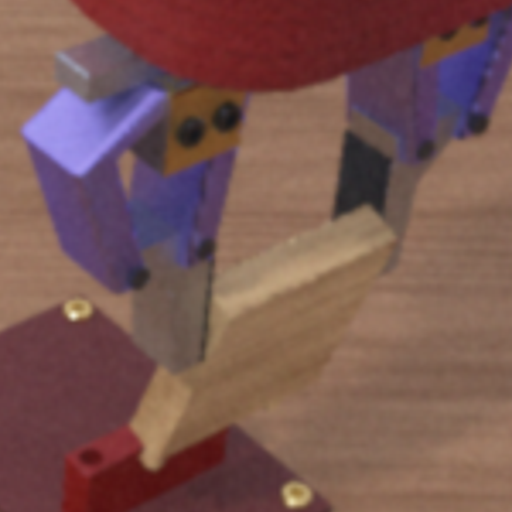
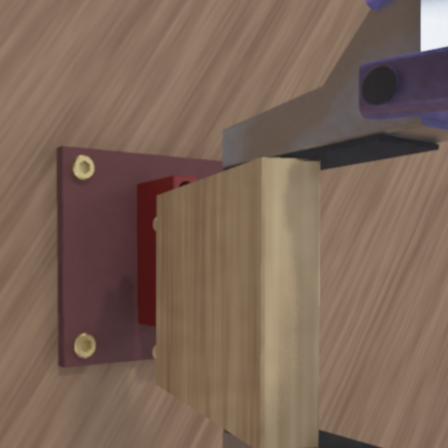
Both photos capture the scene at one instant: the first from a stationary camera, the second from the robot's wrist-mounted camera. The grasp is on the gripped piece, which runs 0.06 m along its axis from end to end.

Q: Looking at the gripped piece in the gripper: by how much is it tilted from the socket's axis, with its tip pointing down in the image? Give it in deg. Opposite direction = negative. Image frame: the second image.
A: -0.6
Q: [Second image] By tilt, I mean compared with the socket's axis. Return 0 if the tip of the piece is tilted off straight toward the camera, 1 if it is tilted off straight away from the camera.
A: 1
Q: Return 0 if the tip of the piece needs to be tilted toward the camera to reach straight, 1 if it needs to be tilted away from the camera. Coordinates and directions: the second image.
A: 0
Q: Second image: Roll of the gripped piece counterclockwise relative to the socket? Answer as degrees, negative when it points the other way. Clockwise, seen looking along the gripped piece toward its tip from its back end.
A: -0.6
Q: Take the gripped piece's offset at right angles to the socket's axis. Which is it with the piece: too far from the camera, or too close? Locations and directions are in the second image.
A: Too close to the camera, 8.5 mm.
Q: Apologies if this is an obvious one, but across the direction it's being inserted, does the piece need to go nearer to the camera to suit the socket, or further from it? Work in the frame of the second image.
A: further
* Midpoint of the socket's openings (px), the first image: (150, 427)
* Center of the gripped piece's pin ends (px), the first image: (210, 431)
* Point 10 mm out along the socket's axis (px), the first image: (154, 391)
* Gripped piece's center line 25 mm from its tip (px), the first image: (246, 362)
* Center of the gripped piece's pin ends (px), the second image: (161, 288)
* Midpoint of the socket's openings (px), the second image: (186, 252)
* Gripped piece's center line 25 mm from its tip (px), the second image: (200, 293)
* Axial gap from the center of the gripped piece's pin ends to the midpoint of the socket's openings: 0.8 mm
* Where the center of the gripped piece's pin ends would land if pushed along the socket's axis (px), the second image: (159, 288)
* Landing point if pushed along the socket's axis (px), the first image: (209, 434)
